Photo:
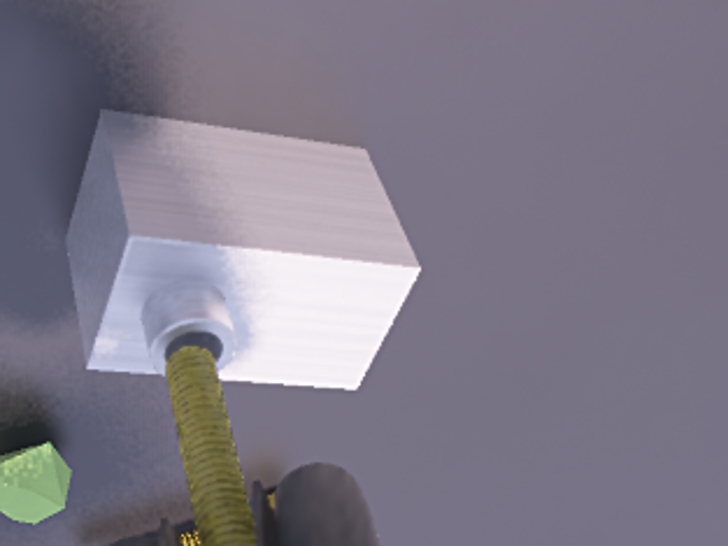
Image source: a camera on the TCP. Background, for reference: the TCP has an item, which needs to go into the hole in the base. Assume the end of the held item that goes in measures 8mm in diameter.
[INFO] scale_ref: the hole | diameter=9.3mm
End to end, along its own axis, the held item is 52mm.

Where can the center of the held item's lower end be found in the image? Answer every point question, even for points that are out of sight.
(189, 364)
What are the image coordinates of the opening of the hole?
(193, 352)
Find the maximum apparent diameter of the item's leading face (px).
50 px
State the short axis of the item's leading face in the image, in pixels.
36 px
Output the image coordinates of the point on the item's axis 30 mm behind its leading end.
(221, 510)
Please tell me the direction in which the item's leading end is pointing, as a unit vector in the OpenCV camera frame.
[-0.16, -0.66, 0.74]
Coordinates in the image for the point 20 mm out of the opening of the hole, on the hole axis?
(218, 450)
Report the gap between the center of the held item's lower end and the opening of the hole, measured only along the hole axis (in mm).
2 mm
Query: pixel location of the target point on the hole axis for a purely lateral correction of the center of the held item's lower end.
(195, 359)
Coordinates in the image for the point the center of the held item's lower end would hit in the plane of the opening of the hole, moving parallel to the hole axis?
(187, 356)
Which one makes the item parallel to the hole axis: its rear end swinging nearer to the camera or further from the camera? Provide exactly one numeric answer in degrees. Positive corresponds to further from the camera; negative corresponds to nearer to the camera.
4
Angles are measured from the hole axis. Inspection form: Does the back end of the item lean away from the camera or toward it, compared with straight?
The back end leans 4° toward the camera.
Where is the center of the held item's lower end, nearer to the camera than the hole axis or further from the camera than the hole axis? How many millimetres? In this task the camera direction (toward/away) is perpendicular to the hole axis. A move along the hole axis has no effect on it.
further, 1 mm
